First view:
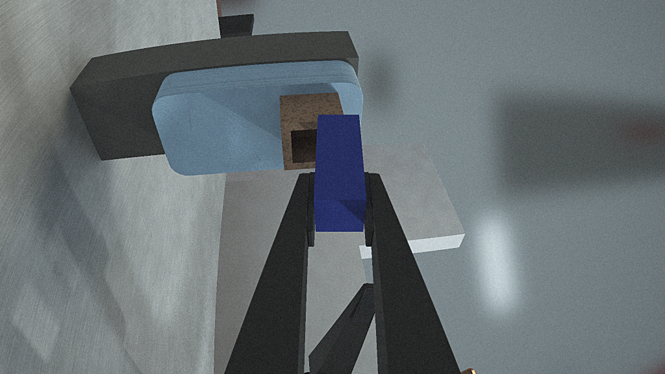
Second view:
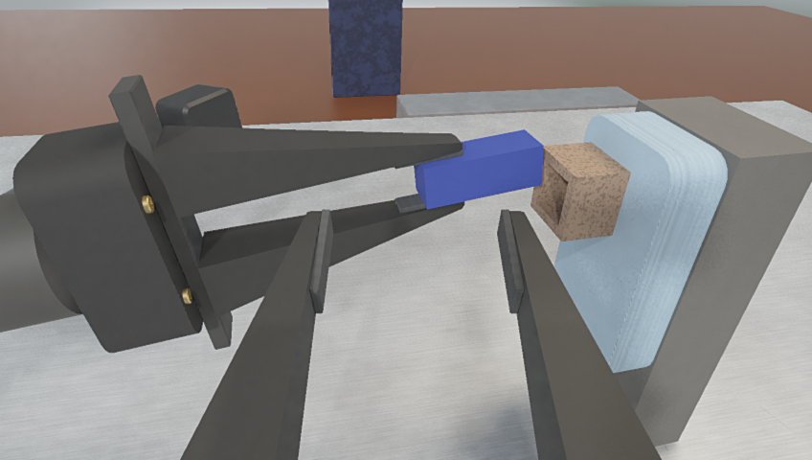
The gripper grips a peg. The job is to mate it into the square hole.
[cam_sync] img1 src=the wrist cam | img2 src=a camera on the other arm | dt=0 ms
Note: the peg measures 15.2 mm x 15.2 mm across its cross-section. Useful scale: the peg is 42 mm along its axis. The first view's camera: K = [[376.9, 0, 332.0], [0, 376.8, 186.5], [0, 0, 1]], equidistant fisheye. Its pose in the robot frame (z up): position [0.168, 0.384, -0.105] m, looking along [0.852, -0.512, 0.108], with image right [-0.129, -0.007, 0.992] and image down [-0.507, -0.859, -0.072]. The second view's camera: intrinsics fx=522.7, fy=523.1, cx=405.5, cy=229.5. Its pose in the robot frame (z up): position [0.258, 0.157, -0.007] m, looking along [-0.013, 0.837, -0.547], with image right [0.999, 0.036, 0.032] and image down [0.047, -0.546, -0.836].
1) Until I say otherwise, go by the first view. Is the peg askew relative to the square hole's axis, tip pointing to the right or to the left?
right
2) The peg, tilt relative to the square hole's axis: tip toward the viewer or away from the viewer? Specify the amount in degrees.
1.2 degrees away
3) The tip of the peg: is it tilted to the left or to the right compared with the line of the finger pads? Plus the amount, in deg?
0.0 degrees
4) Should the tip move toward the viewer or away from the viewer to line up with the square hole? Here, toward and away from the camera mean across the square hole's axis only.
away
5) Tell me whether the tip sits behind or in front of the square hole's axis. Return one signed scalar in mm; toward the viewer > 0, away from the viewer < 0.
8.8
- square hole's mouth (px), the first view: (313, 146)
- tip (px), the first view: (338, 130)
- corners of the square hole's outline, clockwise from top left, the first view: (290, 130), (335, 128), (333, 160), (292, 163)
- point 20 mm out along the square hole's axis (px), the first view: (317, 181)
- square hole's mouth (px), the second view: (551, 192)
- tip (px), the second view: (533, 156)
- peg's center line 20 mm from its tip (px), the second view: (480, 167)
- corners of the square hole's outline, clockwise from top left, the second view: (544, 159), (568, 182), (558, 226), (536, 202)
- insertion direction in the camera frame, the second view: [0.97, -0.11, 0.22]
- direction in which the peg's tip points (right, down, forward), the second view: [0.97, -0.21, 0.15]
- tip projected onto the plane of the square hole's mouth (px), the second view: (542, 156)
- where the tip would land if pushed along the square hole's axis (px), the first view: (336, 124)
